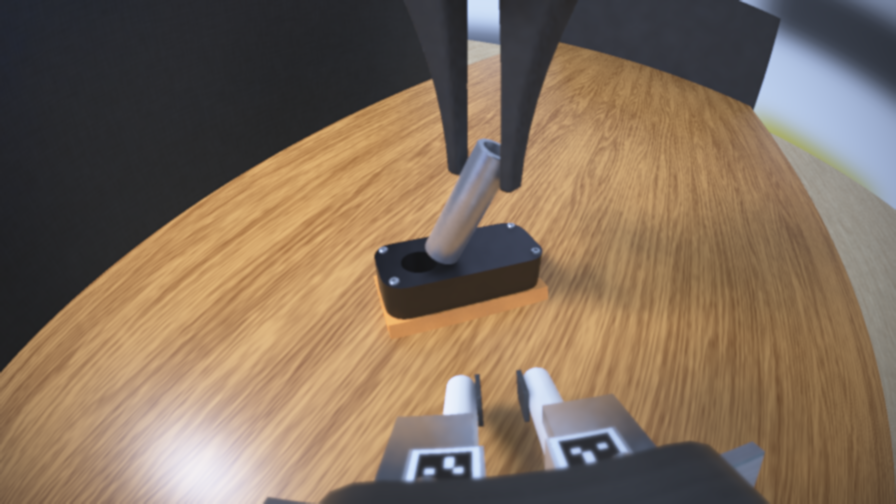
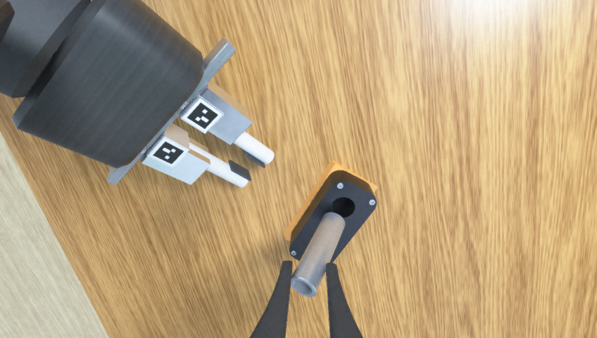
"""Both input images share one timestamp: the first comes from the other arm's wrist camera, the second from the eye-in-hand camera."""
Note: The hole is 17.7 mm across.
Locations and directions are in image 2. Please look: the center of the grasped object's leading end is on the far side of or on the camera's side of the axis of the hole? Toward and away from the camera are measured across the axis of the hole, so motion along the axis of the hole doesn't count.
far side

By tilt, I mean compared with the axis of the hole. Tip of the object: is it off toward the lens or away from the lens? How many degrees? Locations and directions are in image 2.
Toward the lens, 7°

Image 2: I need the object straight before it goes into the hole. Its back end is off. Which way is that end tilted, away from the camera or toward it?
Away from the camera.

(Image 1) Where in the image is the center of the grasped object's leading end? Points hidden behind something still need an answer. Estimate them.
(442, 250)

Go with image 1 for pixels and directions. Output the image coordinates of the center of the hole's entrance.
(419, 261)

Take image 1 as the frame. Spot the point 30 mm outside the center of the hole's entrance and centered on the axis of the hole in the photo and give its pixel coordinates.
(415, 204)

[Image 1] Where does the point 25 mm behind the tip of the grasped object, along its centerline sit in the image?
(464, 210)

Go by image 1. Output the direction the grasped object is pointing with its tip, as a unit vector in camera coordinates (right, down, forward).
[-0.38, 0.69, 0.61]

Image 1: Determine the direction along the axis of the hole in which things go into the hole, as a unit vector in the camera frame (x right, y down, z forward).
[0.01, 0.83, 0.56]

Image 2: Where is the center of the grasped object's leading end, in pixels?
(334, 221)

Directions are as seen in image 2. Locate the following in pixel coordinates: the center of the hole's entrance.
(343, 207)

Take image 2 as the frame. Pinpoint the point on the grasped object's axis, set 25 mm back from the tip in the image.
(322, 246)

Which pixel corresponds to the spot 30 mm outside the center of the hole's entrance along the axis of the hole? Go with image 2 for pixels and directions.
(348, 233)

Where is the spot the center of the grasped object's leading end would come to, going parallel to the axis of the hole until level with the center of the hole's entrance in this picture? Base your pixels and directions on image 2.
(333, 217)

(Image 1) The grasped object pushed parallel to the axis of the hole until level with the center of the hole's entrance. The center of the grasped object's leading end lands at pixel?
(442, 258)
